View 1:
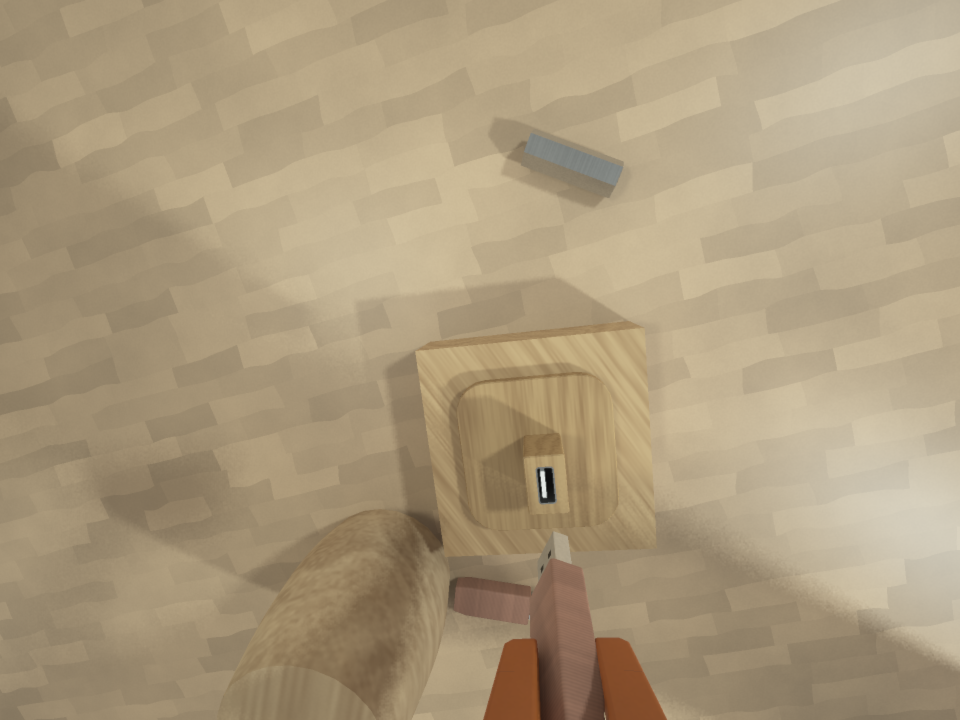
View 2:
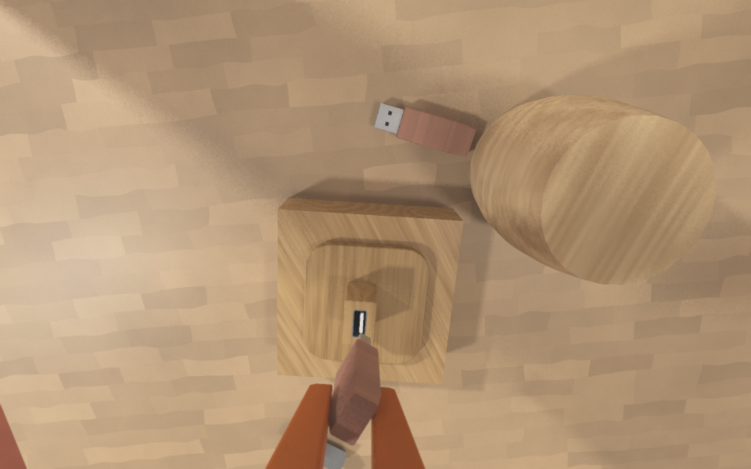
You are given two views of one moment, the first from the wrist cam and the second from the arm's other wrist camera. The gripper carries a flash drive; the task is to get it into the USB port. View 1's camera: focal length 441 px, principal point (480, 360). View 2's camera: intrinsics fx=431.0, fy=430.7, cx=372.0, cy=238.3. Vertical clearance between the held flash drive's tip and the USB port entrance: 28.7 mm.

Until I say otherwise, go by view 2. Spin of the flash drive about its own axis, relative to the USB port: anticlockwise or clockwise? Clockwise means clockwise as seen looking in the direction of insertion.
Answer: clockwise
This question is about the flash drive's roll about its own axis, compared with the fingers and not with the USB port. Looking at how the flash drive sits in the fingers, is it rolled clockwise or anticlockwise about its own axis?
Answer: clockwise
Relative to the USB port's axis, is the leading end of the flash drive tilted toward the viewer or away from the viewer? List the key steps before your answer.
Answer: Leading end at (357, 348)
30 mm back along its center line: (355, 386)
If it were straight, that would be at (355, 400)
The difference has a component of 12.8 px toward the viewer
At about 2.76 px/mm, that's 12.8 / 2.76 = 4.6 mm
Its back end leans asin(4.6 / 30) = 9° that way, so its leading end points away from the viewer
Final answer: away
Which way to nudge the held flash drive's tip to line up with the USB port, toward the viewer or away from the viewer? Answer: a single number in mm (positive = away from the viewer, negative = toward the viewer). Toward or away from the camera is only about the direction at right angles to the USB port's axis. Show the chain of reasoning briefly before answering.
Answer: View 2: leading end at (357, 348), USB port at (359, 323)
View 1: leading end at (552, 548), USB port at (546, 485)
Let g be the gap along the axis, d the offset away from view 2's camera, and s the offset to the right in view 2
s ≈ -0.1 mm
In view 2 it looks 9.1 mm out along the axis: 0.47 g + 0.88 d = 9.1
In view 1 it looks 17.2 mm out along the axis: 0.44 g - 0.9 d + 0.03 s = 17.2
Solving: g = 28.8 mm, d = -5.0 mm
Final answer: 5.0
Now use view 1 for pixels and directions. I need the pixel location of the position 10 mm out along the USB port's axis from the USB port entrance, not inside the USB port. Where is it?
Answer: (547, 499)
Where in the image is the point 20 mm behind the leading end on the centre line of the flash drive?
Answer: (557, 610)
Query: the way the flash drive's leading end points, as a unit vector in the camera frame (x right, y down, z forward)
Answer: [0.09, -0.33, 0.94]
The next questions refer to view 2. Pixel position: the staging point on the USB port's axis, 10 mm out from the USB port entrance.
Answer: (358, 335)
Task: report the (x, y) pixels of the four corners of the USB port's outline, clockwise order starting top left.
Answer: (354, 310), (366, 311), (364, 337), (352, 336)
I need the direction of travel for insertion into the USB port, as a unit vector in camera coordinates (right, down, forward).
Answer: [-0.01, -0.29, 0.96]
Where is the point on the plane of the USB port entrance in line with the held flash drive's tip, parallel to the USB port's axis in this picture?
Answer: (359, 313)
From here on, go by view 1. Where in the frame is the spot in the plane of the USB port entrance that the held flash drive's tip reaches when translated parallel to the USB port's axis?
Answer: (548, 499)
